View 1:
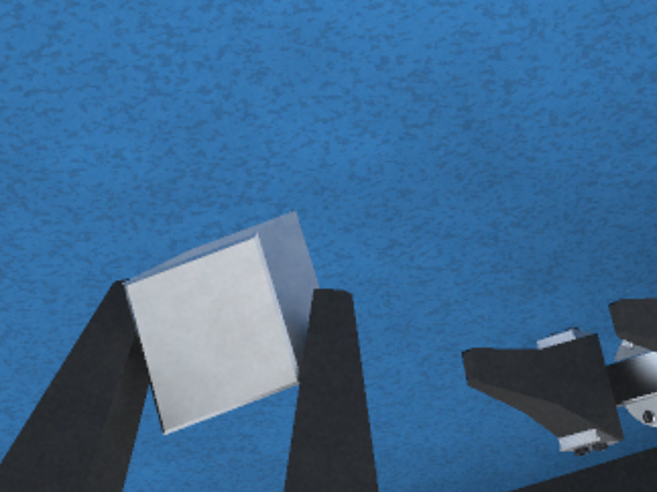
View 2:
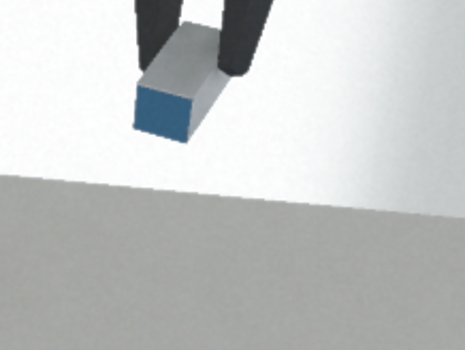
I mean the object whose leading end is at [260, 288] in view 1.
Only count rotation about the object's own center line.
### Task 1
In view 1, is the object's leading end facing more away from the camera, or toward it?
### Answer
Away

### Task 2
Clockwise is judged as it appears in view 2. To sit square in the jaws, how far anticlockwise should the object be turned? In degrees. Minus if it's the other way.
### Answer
22

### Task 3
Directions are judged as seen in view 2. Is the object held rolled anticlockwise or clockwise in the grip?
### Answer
Clockwise

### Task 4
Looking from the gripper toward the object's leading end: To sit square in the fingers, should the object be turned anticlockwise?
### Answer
No
